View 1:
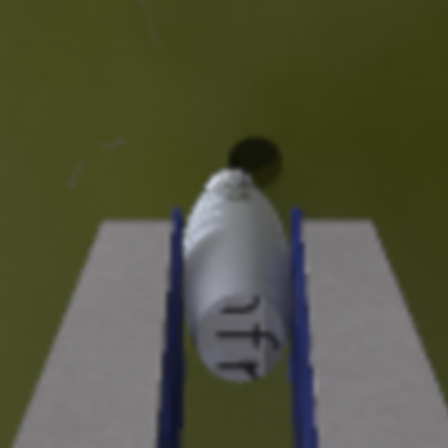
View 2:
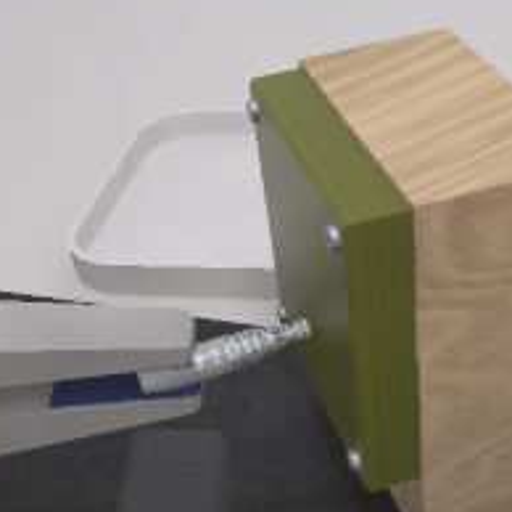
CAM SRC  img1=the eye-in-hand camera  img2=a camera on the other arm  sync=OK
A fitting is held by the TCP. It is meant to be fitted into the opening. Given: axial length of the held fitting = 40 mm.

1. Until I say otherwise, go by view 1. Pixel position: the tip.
(231, 193)
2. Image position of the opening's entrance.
(255, 163)
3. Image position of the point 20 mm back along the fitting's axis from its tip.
(235, 252)
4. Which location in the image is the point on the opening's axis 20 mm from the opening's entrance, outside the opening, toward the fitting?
(258, 233)
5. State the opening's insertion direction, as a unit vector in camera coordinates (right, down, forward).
[0.01, -0.08, 1.00]
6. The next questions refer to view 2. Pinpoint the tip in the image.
(307, 327)
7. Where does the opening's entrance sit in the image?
(319, 338)
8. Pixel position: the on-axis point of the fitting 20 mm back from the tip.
(226, 354)
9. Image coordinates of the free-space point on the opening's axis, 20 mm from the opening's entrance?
(236, 360)
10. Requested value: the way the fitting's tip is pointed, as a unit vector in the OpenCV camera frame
[0.93, -0.31, 0.21]
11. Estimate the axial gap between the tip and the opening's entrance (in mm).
2
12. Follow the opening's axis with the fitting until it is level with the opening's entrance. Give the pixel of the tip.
(315, 325)
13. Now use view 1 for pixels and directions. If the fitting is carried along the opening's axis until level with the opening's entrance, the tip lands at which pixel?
(231, 187)
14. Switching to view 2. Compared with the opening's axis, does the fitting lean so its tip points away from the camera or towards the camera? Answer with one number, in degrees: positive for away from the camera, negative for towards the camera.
3
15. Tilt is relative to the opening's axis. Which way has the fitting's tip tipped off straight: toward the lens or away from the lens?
Away from the lens, by 3°.
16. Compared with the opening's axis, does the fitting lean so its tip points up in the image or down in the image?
up
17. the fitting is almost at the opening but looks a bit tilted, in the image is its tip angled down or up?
its tip is angled up.
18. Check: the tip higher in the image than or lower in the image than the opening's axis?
higher
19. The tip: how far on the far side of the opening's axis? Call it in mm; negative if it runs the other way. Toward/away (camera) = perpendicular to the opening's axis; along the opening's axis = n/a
0
